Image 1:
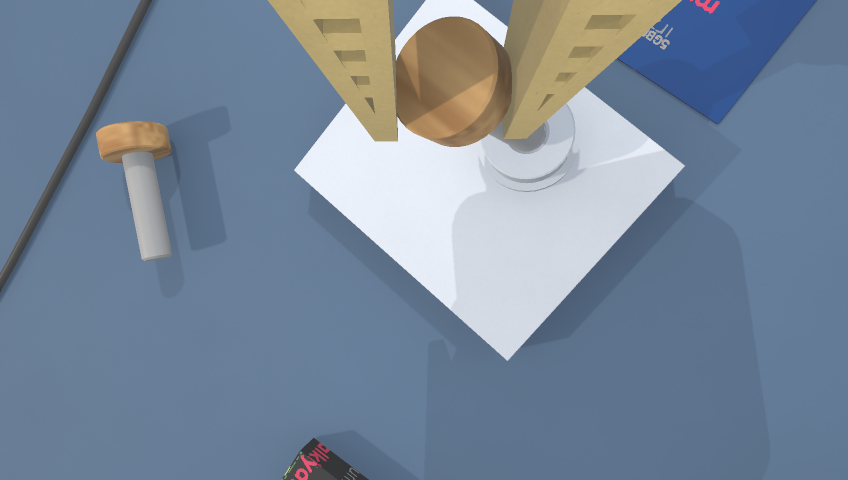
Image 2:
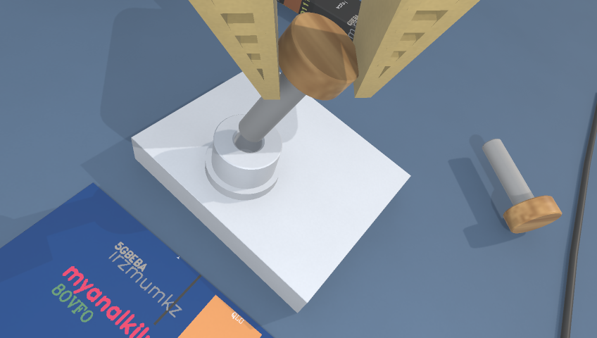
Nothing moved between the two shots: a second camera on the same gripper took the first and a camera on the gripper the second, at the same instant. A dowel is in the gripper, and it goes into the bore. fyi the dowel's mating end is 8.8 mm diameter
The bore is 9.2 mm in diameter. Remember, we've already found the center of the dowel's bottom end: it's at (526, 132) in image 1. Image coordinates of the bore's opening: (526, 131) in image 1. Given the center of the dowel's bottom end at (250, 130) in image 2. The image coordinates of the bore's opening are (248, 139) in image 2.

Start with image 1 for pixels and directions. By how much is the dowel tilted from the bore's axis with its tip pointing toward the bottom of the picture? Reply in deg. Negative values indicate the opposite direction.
4

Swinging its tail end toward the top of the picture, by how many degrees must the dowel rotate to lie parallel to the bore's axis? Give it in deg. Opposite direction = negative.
-4

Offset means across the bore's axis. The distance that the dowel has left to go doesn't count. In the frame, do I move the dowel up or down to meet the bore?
up

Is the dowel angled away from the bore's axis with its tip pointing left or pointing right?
right

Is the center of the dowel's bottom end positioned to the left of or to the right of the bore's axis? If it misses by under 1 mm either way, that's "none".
none
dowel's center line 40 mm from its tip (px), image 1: (445, 80)
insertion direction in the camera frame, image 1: [0.20, -0.02, 0.98]
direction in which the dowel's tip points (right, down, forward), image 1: [0.51, 0.05, 0.86]
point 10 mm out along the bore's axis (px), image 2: (253, 120)
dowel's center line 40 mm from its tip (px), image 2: (324, 50)
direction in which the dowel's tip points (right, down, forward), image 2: [-0.54, 0.41, 0.74]
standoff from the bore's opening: 3.7 mm
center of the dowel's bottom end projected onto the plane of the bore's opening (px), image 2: (248, 137)
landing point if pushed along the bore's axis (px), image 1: (527, 135)
